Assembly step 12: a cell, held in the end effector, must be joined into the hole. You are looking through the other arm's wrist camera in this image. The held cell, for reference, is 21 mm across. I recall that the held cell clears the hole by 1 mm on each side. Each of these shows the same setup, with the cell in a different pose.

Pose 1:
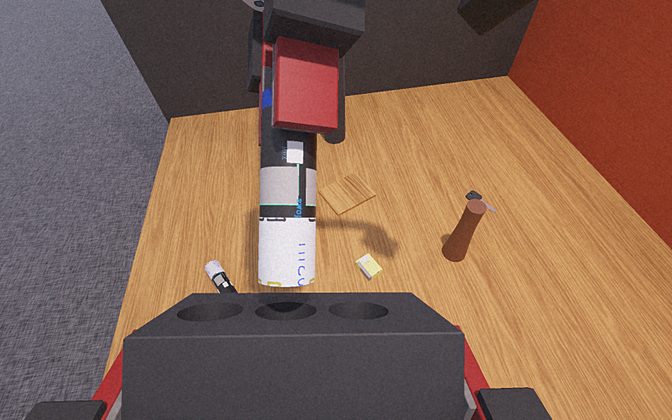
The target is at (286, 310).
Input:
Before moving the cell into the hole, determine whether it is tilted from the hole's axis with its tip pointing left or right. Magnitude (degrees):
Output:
0.0°
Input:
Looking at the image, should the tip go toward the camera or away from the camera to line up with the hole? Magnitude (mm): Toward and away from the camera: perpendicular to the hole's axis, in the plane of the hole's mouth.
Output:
0.0 mm
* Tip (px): (286, 281)
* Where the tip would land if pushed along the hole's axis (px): (286, 310)

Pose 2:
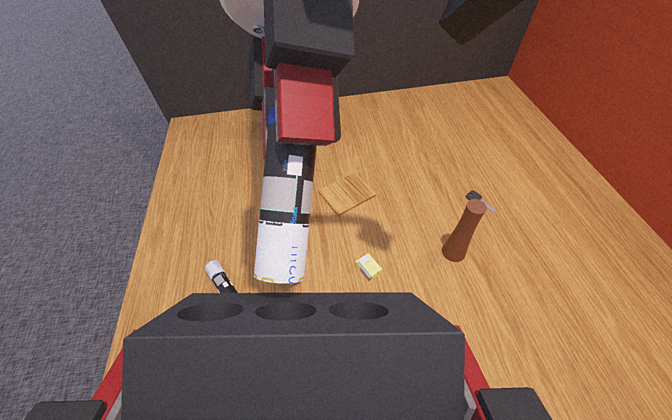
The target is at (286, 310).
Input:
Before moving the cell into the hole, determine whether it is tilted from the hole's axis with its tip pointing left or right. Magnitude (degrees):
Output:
4.4° left
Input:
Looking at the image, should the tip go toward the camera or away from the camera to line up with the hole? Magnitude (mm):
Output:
15.8 mm toward
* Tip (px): (279, 277)
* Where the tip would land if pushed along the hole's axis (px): (278, 299)

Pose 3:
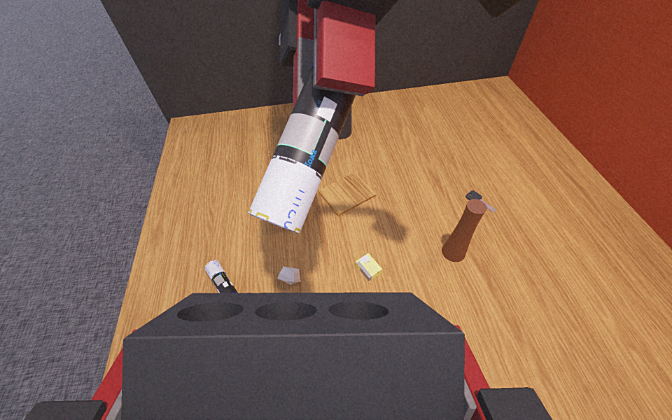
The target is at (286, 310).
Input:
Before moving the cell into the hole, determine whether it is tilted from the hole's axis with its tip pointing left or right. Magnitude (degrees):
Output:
21.4° left
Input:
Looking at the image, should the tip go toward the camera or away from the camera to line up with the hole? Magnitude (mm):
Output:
3.4 mm toward
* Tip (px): (273, 224)
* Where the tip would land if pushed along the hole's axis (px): (272, 308)

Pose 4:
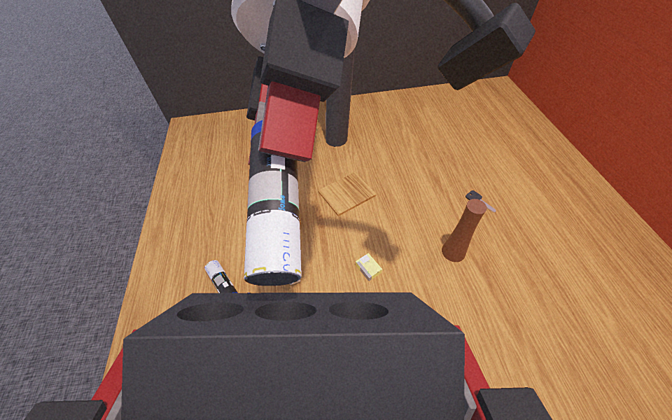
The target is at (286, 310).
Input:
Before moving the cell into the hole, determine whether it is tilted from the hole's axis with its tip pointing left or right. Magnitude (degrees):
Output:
1.2° right
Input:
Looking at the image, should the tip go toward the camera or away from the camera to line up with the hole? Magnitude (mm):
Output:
0.0 mm
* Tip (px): (273, 279)
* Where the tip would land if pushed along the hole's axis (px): (272, 310)

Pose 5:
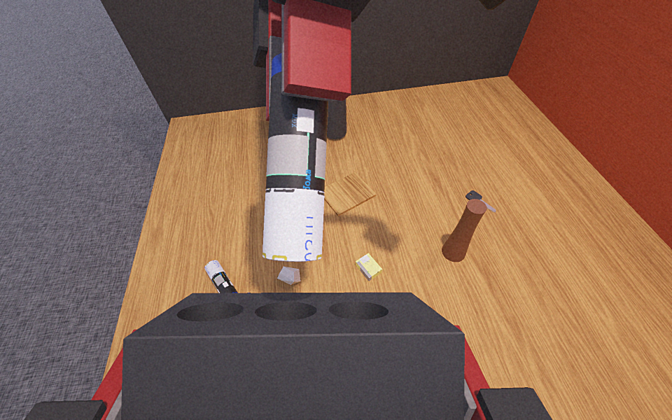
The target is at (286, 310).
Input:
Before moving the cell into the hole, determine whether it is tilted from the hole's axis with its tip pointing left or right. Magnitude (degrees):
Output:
1.6° left
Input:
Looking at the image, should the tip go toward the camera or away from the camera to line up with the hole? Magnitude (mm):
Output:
5.9 mm away
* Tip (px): (292, 257)
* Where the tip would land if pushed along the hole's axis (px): (291, 315)

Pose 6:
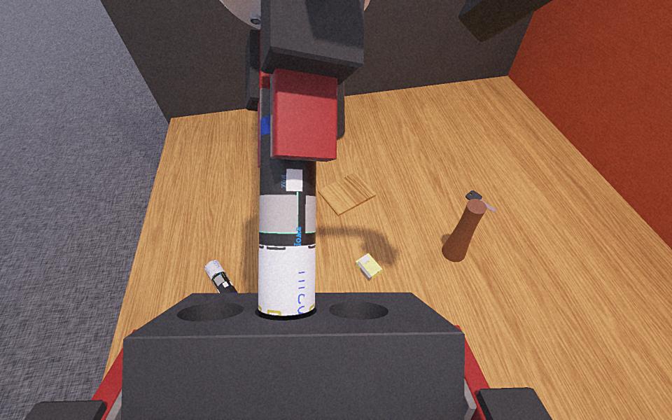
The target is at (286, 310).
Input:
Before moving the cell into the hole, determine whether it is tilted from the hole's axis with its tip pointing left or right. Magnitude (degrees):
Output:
0.3° right
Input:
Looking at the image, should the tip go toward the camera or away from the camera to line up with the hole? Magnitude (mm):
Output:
0.1 mm toward
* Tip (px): (286, 307)
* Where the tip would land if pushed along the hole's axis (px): (286, 310)

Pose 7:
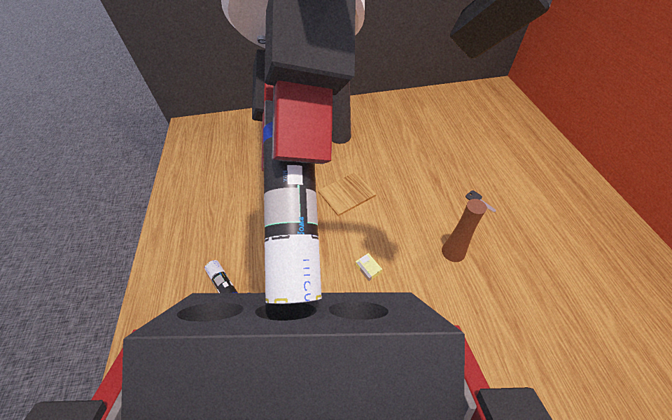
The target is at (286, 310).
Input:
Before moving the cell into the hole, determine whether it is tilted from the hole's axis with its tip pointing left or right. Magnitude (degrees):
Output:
2.8° right
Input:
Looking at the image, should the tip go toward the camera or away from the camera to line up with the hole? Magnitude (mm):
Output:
0.7 mm toward
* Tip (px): (293, 301)
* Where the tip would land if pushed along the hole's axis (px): (293, 309)
